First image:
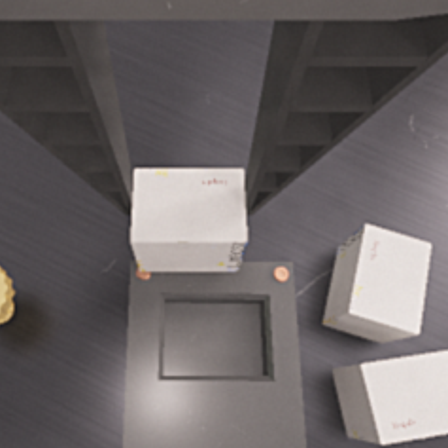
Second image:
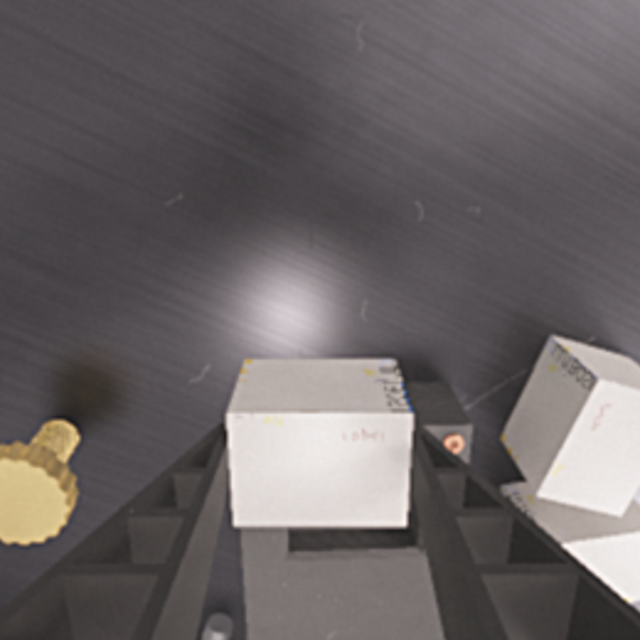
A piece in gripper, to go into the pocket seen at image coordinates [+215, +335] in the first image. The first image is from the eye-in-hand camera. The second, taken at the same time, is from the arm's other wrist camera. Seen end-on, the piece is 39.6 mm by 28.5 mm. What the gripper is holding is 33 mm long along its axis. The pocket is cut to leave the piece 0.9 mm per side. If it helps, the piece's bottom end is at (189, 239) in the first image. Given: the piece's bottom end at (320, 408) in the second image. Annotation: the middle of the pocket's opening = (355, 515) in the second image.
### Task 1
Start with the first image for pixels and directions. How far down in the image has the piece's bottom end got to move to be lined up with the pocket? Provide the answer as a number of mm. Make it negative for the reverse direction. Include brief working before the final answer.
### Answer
Leading end at (189, 239), pocket at (215, 335)
Gap along the axis ≈ 3.4 mm
Pushed straight in, it lands at (188, 241)
Its miss has a component of 93.8 px up in the image
Scale that way ≈ 2.39 px/mm
Offset = 93.8 / 2.39 = 39.2 mm
Answer: 39.2

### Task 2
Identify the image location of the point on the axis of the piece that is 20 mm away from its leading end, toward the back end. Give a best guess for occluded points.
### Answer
(189, 219)

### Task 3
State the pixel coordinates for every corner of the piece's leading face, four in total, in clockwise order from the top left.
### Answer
(143, 208), (234, 208), (237, 271), (140, 271)

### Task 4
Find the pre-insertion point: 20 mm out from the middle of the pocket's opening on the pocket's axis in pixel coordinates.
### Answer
(221, 329)

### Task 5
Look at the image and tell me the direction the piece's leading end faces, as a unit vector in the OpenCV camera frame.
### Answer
[0.00, 0.38, 0.92]

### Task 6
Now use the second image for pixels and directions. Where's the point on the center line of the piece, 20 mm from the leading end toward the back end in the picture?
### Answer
(320, 442)

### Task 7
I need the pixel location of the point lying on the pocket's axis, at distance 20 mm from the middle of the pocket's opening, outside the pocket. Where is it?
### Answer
(362, 561)

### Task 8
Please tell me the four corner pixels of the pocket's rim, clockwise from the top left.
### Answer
(286, 475), (425, 472), (418, 552), (288, 556)

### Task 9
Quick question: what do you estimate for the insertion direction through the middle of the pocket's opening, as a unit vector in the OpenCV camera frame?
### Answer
[-0.05, -0.41, 0.91]

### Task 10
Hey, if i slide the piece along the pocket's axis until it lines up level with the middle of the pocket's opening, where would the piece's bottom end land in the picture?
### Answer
(319, 402)
